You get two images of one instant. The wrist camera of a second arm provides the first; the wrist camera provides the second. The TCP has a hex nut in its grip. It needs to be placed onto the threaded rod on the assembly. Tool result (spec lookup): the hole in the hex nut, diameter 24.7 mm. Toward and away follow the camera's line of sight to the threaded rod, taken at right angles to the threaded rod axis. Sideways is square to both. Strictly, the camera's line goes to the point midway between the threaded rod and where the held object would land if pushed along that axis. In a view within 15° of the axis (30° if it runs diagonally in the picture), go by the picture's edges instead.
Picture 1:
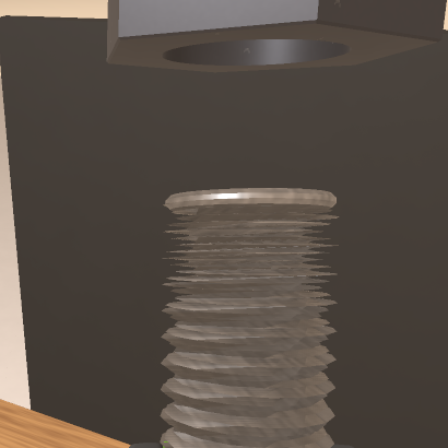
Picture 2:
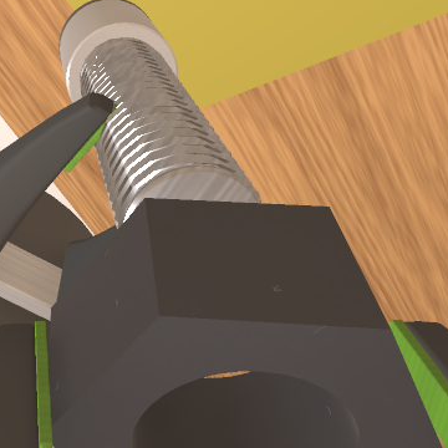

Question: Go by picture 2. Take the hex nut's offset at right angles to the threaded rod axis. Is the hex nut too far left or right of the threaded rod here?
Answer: left
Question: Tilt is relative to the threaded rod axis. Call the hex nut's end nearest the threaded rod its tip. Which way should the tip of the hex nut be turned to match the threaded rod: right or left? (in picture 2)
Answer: Left
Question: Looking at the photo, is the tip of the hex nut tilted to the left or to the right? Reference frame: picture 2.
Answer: To the right.
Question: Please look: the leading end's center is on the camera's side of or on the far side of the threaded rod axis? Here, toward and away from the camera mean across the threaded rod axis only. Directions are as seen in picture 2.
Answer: far side
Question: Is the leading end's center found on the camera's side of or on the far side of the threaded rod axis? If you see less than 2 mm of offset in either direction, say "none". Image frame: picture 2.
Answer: none
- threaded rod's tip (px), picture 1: (248, 195)
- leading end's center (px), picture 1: (252, 54)
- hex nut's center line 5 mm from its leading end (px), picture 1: (255, 15)
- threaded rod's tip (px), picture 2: (194, 233)
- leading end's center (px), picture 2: (213, 315)
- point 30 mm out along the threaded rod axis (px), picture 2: (252, 358)
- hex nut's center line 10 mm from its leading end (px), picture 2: (226, 374)
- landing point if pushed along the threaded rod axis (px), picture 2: (183, 243)
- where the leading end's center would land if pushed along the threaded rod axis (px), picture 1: (249, 194)
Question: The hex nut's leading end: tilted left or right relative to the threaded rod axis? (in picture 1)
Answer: left
